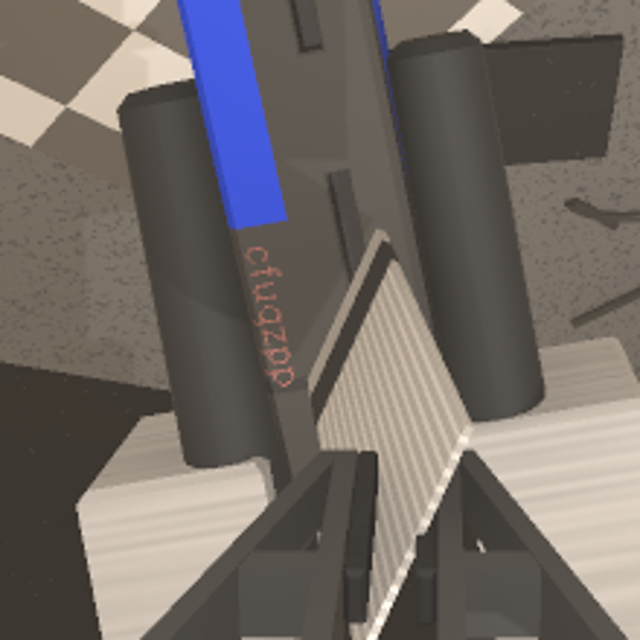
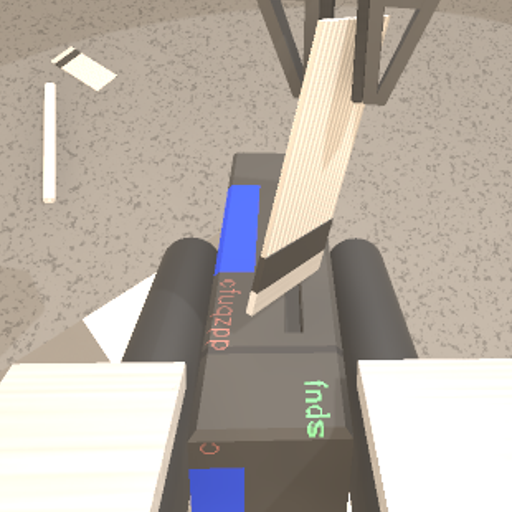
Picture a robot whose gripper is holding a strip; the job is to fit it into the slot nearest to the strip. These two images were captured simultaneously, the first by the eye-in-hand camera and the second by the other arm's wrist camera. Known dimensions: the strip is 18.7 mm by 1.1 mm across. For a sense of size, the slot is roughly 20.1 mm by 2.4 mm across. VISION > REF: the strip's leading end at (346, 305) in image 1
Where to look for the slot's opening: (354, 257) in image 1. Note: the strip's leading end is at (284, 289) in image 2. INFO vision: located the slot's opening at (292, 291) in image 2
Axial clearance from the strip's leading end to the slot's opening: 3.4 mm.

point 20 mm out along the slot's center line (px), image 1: (337, 338)
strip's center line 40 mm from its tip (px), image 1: (405, 514)
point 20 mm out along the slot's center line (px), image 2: (296, 183)
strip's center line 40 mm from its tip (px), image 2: (350, 45)
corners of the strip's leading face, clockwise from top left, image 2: (245, 312), (313, 266), (318, 269), (251, 316)
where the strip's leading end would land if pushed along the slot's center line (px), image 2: (284, 306)
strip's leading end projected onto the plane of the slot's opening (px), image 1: (349, 293)
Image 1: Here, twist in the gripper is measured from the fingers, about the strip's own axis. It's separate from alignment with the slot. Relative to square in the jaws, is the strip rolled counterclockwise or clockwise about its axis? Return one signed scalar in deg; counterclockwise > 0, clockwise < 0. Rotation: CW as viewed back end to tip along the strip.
-25
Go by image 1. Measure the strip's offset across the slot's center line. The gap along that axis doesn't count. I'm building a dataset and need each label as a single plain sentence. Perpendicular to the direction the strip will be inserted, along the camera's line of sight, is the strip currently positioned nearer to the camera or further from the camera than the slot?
It is positioned further from the camera.
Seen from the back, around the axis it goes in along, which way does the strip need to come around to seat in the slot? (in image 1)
Counterclockwise
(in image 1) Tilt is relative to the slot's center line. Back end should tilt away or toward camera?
away
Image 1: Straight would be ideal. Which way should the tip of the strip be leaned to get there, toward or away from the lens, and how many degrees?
Toward the lens, 5°
